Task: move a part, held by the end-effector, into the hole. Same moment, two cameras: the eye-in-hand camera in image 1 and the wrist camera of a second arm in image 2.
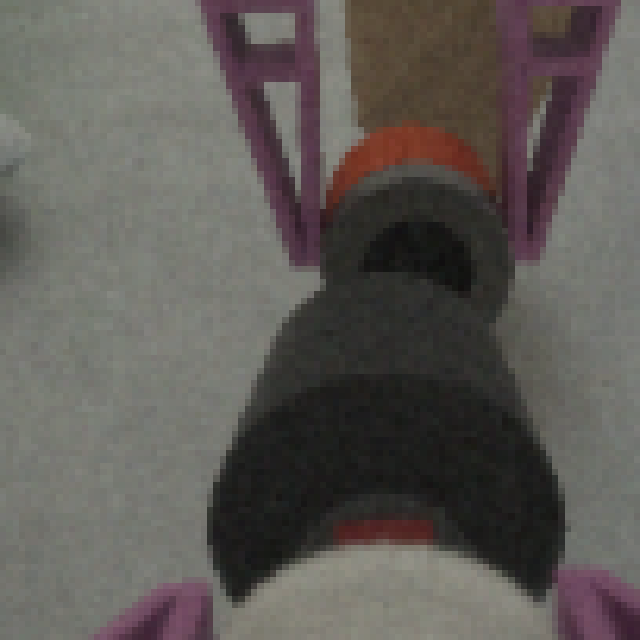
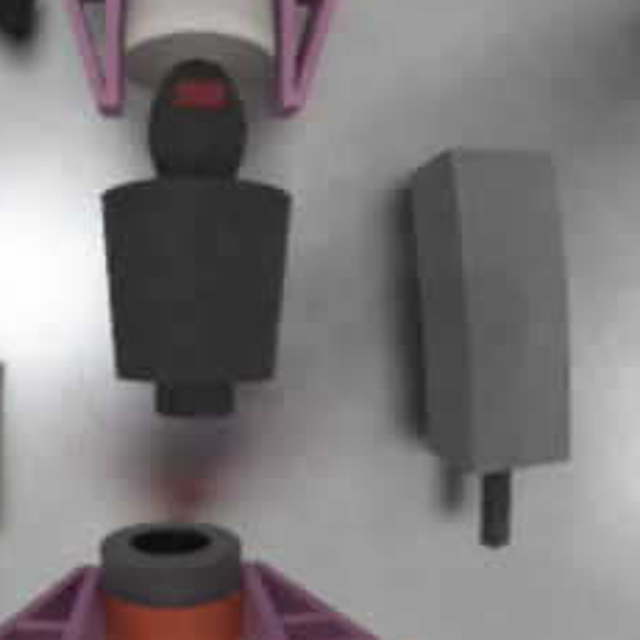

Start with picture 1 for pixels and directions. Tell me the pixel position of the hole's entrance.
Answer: (417, 271)

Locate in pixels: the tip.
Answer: (385, 364)

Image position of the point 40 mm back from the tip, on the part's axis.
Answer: (387, 571)

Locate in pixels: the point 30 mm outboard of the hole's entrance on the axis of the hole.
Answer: (430, 380)

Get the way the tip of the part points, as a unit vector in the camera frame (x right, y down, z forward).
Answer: [-0.05, -0.31, 0.95]

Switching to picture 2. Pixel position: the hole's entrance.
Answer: (170, 541)

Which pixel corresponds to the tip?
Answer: (194, 413)

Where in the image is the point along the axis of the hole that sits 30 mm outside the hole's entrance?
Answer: (166, 357)

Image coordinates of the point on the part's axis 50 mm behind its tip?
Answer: (197, 110)

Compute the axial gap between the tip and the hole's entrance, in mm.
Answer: 20.8 mm

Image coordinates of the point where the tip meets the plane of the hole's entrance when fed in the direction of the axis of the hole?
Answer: (196, 536)

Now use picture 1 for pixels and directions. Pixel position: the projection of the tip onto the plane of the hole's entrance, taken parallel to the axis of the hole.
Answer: (381, 290)

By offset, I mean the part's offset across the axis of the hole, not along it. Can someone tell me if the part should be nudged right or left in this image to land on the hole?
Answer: It should be nudged right.

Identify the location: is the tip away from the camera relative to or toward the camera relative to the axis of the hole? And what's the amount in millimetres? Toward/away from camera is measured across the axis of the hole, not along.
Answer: Away, 2.1 mm
